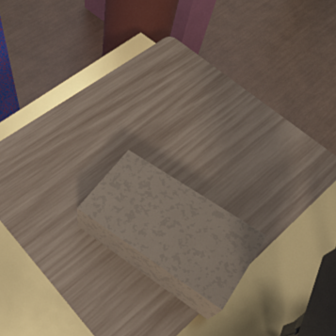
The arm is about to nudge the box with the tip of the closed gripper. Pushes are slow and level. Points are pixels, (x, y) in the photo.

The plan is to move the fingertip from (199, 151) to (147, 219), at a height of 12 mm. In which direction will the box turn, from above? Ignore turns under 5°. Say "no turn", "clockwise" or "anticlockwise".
anticlockwise

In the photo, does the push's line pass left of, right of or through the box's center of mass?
Left of it

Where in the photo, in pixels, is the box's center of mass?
(166, 230)

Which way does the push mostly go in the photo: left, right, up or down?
down
